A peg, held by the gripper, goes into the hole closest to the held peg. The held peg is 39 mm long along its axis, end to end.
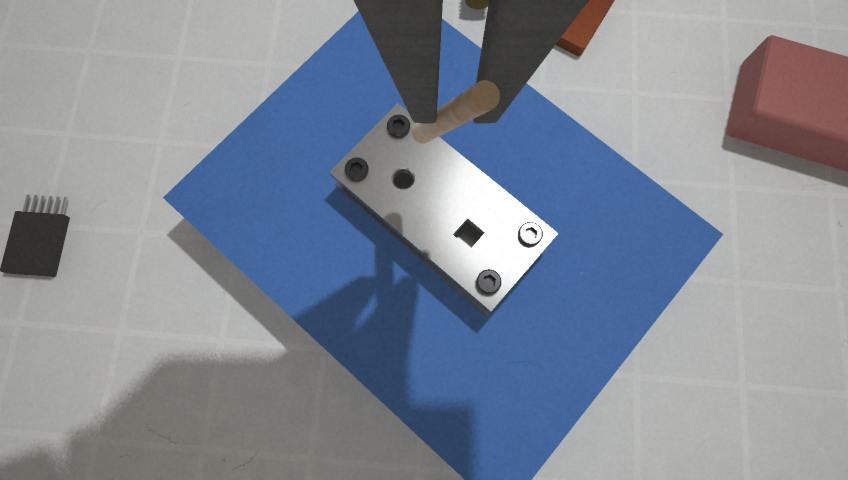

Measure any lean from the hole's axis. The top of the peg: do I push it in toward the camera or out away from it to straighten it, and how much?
Out away from the camera, 17 degrees
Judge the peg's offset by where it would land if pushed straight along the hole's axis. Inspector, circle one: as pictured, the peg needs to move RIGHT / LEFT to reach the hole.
Left
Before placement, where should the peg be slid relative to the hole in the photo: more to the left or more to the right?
It should be slid more to the left.
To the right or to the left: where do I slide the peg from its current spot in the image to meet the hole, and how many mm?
To the left, 5 mm
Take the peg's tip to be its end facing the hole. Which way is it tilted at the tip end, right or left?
left
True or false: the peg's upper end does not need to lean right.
true
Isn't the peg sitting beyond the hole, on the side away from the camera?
No
